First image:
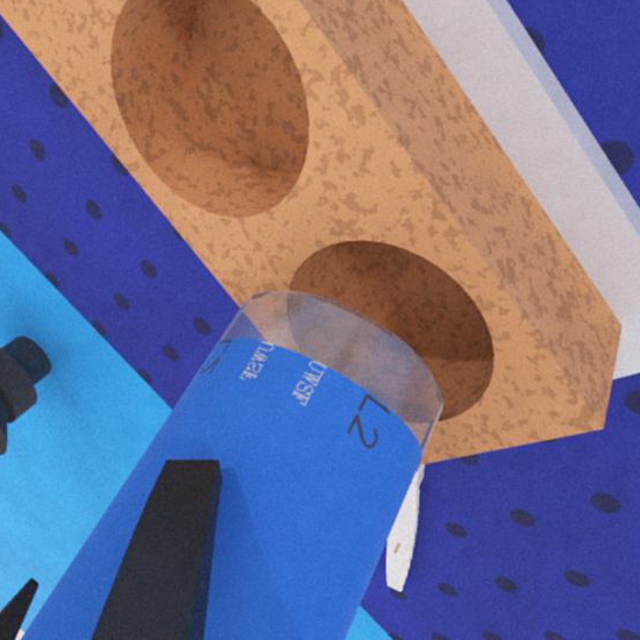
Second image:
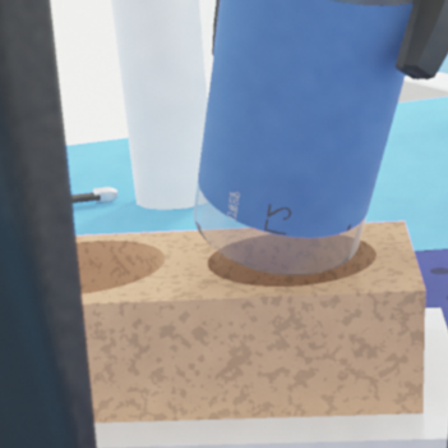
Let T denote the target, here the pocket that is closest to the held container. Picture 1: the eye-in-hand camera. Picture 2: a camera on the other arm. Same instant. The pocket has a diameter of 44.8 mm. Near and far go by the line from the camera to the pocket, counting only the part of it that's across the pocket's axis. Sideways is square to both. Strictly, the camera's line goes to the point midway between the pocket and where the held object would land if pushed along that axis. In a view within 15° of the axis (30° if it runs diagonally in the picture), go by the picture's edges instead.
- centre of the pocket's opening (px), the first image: (382, 338)
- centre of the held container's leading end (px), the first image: (341, 355)
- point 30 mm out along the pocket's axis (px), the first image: (312, 442)
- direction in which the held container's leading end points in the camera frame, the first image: [0.46, -0.77, 0.44]
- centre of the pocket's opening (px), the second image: (291, 257)
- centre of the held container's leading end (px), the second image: (275, 231)
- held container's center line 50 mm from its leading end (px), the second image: (314, 38)
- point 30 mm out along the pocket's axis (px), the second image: (285, 142)
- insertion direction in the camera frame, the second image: [0.06, 0.89, 0.44]
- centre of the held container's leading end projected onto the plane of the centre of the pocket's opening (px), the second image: (277, 262)
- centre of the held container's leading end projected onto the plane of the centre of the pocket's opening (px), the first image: (358, 331)

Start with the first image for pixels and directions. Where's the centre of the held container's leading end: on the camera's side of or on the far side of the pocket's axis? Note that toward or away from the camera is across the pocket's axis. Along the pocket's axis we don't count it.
far side

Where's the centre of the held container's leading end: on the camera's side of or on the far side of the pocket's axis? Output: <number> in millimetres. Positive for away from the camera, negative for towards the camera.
2.0

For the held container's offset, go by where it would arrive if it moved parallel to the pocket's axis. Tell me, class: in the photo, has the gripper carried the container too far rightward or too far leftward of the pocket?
It has carried it too far leftward.

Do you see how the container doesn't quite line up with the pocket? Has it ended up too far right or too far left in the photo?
It's ended up too far left.

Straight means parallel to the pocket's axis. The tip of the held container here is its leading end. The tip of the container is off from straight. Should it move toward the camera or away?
away

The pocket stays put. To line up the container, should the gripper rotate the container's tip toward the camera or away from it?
Rotate the tip 19° away from the camera.

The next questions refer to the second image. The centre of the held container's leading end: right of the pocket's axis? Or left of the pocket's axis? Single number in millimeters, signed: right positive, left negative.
-3.7
